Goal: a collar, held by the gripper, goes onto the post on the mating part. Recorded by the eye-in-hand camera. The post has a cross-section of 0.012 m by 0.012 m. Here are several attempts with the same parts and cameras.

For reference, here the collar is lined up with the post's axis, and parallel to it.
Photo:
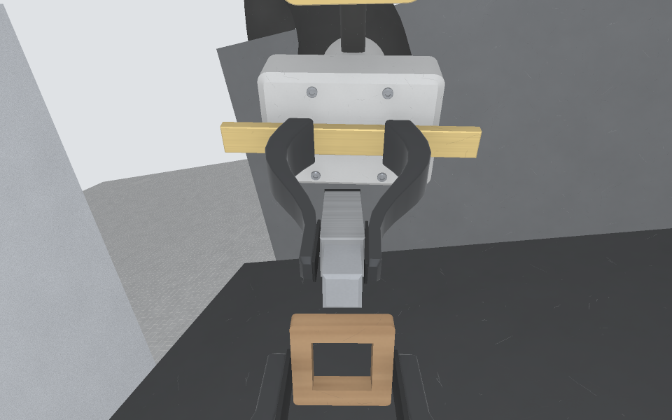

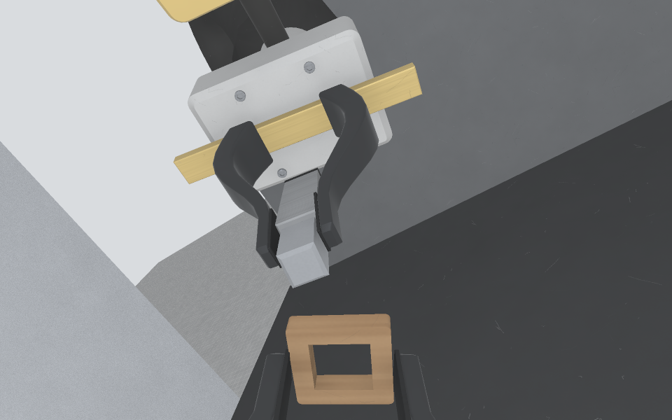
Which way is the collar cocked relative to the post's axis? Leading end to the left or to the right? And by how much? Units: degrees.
Right, 6°
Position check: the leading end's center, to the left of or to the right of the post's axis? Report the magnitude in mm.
Right, 10.5 mm
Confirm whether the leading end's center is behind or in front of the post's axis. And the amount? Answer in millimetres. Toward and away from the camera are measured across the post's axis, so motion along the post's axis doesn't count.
Behind, 8.5 mm
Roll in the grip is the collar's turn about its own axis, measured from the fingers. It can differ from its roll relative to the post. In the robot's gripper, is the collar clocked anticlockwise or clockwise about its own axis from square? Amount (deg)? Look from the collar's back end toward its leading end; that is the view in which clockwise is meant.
Anticlockwise, 5°
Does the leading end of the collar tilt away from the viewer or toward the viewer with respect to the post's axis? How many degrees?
Toward, 4°
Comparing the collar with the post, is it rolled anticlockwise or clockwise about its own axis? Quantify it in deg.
Clockwise, 17°
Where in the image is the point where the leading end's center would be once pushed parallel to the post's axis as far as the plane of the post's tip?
(338, 291)
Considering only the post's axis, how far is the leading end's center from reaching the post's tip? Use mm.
27.7 mm

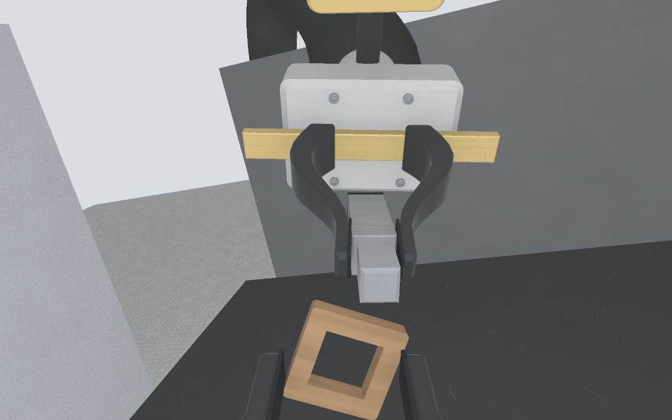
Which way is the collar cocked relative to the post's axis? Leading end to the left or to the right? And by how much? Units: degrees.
Left, 4°
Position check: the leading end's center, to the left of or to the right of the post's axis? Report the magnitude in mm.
Left, 11.9 mm
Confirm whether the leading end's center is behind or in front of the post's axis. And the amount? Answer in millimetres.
Behind, 2.1 mm
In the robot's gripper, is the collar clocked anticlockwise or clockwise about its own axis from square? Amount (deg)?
Clockwise, 19°
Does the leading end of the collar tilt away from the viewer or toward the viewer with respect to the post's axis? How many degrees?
Away, 8°
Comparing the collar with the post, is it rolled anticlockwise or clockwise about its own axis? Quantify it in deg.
Clockwise, 19°
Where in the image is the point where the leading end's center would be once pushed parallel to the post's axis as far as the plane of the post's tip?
(342, 297)
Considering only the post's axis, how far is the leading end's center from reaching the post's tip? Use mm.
27.1 mm

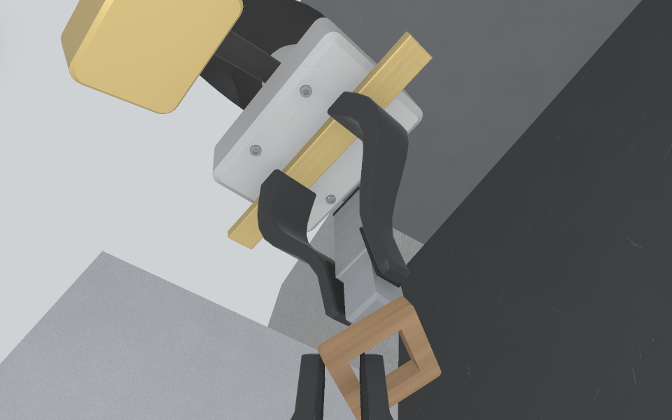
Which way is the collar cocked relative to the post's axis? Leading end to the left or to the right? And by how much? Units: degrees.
Left, 18°
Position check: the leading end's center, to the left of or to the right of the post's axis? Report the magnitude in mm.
Left, 1.4 mm
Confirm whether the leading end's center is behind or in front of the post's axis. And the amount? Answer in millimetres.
Behind, 1.3 mm
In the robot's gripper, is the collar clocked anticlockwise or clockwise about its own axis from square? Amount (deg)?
Anticlockwise, 24°
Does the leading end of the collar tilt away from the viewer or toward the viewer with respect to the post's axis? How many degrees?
Away, 3°
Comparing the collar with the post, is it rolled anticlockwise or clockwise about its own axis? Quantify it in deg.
Clockwise, 26°
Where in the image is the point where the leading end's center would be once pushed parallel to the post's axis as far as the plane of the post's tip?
(373, 324)
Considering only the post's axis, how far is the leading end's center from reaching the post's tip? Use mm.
11.4 mm

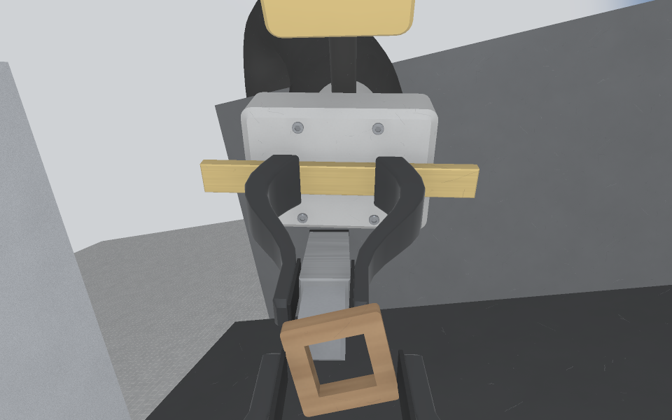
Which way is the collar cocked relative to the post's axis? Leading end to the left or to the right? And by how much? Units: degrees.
0°
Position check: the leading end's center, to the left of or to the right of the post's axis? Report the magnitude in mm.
Right, 5.0 mm
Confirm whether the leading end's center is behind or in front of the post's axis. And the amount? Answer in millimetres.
Behind, 1.1 mm
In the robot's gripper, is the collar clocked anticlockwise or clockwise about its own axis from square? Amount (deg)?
Anticlockwise, 13°
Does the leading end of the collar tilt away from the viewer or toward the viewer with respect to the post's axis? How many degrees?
0°
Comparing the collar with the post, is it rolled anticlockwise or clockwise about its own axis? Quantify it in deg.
Anticlockwise, 13°
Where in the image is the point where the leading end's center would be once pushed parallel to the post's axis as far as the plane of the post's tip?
(341, 346)
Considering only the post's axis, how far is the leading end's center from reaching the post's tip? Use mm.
3.4 mm

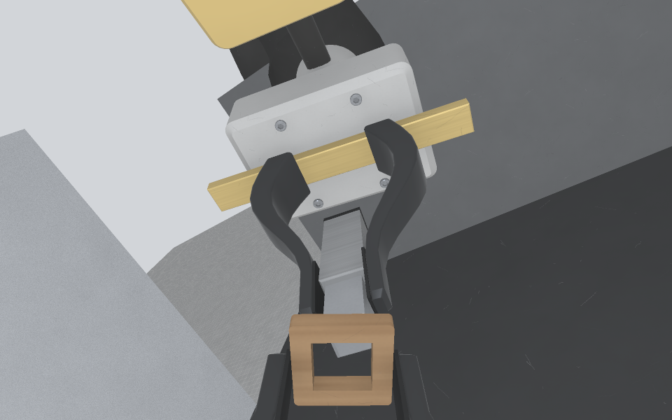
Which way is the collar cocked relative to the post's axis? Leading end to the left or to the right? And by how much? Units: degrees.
0°
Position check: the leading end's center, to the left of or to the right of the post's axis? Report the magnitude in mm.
Left, 2.3 mm
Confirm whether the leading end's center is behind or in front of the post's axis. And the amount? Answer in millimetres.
In front, 4.5 mm
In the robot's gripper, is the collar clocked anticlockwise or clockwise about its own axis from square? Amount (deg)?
Anticlockwise, 1°
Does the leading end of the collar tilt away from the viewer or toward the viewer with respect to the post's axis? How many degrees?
0°
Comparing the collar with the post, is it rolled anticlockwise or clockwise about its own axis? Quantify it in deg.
Clockwise, 19°
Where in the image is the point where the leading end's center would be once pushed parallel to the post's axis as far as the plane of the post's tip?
(342, 325)
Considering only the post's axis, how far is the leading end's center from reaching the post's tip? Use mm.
11.1 mm
